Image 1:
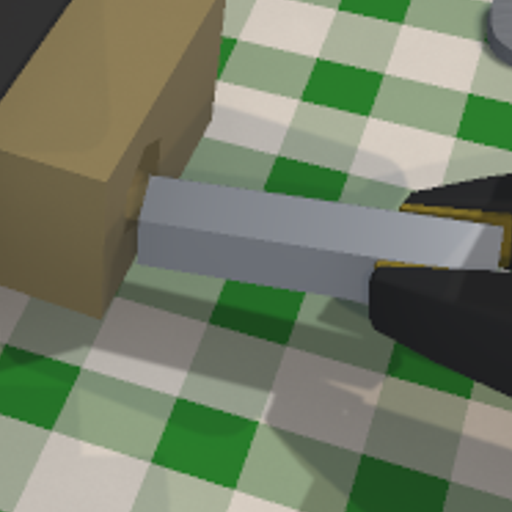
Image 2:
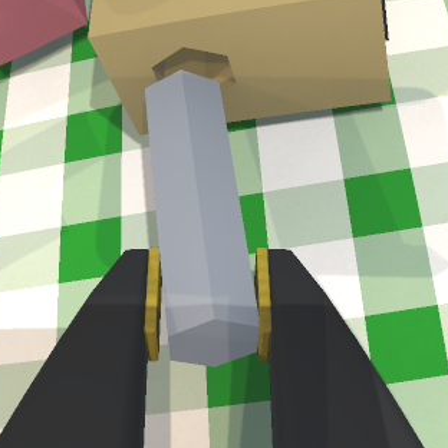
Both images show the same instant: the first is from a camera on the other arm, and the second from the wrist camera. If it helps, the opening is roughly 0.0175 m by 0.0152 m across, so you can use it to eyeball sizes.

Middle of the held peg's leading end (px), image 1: [148, 219]
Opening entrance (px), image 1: [142, 185]
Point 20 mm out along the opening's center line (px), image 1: [257, 220]
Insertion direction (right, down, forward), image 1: [-0.91, -0.32, 0.28]
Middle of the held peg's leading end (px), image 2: [182, 100]
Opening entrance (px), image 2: [194, 75]
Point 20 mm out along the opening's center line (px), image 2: [193, 158]
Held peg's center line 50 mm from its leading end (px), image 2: [210, 316]
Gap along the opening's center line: 2.6 mm
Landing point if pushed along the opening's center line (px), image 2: [182, 89]
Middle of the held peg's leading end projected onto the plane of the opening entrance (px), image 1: [133, 215]
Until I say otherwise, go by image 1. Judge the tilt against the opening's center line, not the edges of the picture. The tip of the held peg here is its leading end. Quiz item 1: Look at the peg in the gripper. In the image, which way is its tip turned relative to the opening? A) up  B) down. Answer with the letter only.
B
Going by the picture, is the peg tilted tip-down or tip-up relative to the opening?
tip-down
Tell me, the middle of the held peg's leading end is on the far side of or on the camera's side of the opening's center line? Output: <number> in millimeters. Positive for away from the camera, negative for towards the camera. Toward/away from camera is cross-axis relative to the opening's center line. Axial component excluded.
0.5
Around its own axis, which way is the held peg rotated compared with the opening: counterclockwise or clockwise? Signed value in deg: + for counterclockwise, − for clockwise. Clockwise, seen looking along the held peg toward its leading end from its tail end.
-13.5
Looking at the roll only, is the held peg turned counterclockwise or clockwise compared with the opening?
Clockwise
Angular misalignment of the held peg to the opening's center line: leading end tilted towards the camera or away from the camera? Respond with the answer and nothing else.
Towards
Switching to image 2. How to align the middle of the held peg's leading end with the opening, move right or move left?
Right
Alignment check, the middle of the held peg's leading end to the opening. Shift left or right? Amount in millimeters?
Right, 2.3 mm
